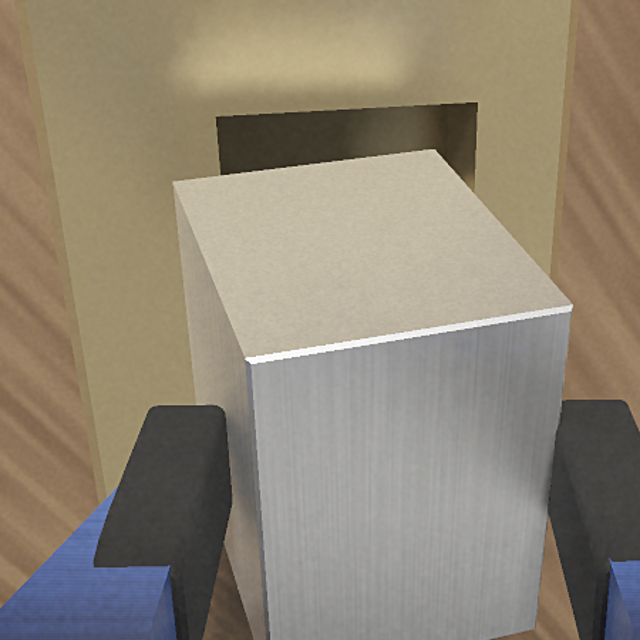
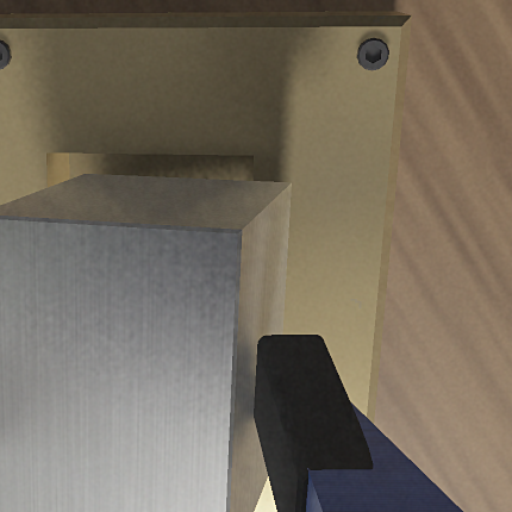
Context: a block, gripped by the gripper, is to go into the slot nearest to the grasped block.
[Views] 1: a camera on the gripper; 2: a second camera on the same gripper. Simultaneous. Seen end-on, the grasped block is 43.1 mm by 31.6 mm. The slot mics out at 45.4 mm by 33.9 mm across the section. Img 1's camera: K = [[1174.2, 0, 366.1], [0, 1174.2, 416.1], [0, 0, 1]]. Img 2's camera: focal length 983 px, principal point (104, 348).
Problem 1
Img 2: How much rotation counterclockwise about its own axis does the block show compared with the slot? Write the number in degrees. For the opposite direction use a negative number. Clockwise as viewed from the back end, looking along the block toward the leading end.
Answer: 0
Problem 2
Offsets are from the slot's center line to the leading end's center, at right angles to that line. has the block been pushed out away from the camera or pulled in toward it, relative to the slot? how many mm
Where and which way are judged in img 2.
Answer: pulled in toward the camera, 1.8 mm
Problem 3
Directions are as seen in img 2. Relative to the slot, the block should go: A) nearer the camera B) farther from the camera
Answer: B
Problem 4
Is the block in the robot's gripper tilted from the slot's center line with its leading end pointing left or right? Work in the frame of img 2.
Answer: Right
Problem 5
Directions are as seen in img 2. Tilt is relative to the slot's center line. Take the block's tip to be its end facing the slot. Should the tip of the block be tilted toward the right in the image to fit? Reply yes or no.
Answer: no
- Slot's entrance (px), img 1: (351, 270)
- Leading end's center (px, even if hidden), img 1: (311, 321)
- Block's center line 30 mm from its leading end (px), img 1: (382, 458)
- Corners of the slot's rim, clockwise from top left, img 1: (215, 116), (477, 102), (466, 399), (241, 418)
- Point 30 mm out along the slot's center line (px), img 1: (382, 379)
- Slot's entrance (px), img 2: (147, 288)
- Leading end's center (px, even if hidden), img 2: (182, 316)
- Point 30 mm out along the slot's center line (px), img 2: (125, 349)
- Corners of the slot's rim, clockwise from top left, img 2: (46, 152), (253, 155), (243, 414), (54, 405)
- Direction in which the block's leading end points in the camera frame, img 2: [0.31, -0.28, 0.91]
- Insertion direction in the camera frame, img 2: [0.15, -0.35, 0.93]
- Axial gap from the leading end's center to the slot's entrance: 14.4 mm
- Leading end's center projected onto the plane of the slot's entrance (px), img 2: (188, 289)
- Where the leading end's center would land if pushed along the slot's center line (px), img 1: (302, 273)
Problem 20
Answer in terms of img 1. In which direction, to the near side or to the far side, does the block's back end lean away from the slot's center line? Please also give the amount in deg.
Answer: Far side, 5 deg
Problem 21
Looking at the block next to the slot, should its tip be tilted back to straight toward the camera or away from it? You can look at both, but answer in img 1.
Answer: Its tip should be tilted back away from the camera.
